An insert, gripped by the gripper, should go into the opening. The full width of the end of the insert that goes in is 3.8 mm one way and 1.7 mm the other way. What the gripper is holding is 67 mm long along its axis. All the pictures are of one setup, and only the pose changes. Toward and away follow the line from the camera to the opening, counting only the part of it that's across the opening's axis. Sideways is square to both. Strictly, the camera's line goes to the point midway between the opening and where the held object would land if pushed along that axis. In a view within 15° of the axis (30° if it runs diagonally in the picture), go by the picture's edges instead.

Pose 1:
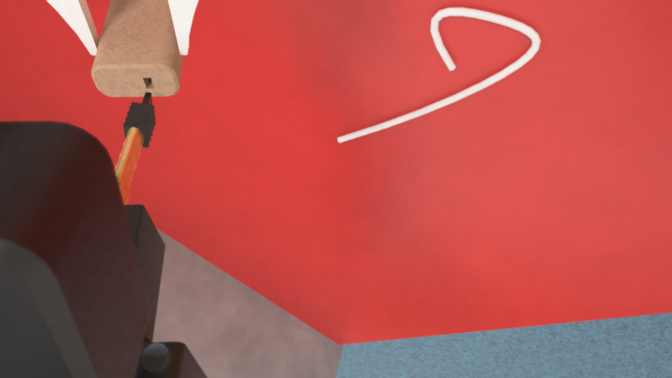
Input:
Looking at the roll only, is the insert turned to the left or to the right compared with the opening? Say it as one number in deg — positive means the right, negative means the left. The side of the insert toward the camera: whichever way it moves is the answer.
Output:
+7.7

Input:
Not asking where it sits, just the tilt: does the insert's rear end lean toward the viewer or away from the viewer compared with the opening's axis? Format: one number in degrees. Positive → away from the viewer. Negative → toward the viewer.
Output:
-2.5

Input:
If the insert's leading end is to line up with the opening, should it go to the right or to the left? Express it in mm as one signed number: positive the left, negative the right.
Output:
+1

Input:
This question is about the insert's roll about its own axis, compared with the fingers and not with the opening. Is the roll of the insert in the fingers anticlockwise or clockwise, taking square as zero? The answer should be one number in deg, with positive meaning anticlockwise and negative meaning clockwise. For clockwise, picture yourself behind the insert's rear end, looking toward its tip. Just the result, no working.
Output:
-12.9

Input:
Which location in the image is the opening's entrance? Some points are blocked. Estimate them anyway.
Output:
(148, 83)

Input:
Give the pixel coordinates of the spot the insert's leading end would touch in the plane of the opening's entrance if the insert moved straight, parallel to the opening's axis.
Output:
(150, 88)

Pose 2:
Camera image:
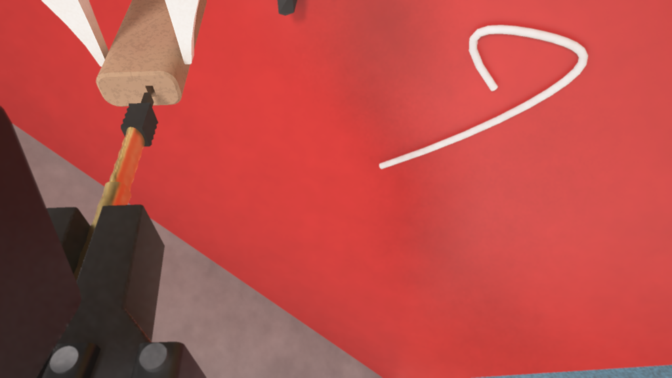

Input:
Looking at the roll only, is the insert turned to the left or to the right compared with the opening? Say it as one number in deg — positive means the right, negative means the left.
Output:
0.0

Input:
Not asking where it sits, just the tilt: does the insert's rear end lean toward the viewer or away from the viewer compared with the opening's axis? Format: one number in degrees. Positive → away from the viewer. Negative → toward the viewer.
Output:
0.0

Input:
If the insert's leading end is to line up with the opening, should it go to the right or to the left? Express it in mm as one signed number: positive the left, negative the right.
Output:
0

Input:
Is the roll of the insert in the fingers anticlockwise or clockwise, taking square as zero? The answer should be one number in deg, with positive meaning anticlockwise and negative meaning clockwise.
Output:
0.0

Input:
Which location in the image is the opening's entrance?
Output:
(151, 91)

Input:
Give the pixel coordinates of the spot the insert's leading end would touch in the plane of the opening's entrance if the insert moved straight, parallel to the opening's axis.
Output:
(151, 91)

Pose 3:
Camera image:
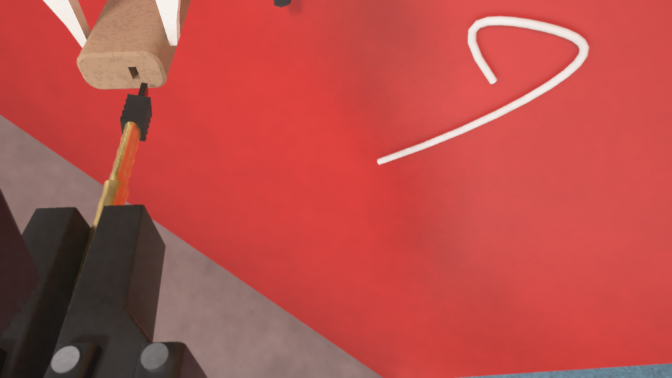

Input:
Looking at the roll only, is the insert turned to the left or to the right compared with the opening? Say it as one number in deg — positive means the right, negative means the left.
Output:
+15.0

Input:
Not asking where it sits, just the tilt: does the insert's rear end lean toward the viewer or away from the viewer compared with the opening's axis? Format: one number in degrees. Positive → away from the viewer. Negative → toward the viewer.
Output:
+3.7

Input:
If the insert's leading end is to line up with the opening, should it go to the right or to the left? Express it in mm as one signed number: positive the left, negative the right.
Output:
+4

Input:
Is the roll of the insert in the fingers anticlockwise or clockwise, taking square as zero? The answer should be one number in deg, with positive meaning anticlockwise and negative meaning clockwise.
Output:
-15.0

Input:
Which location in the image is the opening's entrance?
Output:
(134, 73)

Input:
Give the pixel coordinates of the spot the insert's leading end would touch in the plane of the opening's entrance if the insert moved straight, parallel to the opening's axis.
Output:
(146, 82)
